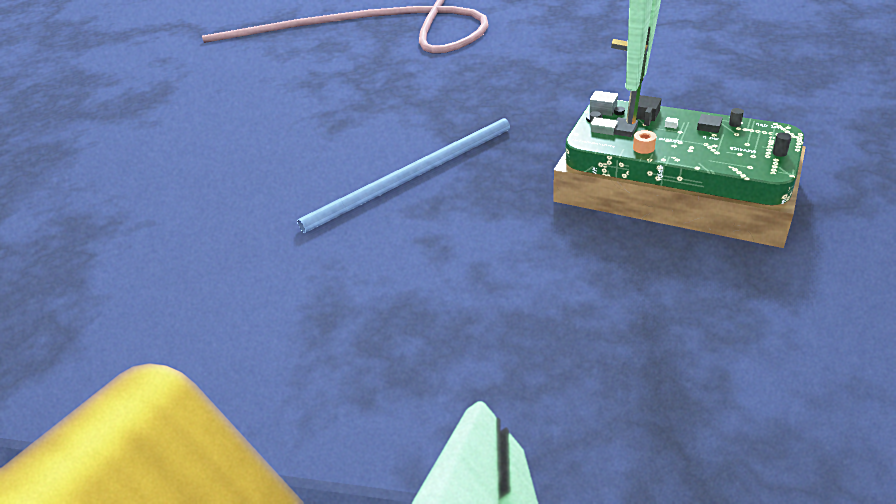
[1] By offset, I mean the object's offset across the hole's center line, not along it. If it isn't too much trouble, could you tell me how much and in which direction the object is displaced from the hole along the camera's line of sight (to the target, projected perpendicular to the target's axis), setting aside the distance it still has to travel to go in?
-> 3.0 mm away from the camera
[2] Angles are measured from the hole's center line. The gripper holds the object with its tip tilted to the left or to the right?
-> The tip is tilted to the left.
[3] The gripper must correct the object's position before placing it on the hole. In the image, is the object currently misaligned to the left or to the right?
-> To the left
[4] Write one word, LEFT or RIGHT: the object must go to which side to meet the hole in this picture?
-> RIGHT
